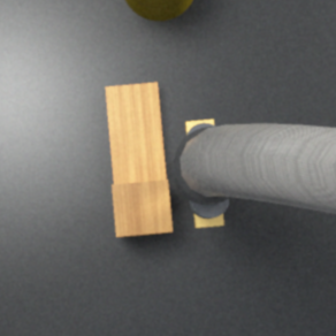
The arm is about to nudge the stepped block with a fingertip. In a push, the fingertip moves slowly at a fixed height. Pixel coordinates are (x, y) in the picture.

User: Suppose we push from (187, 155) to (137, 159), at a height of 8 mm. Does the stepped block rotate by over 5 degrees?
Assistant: Yes.
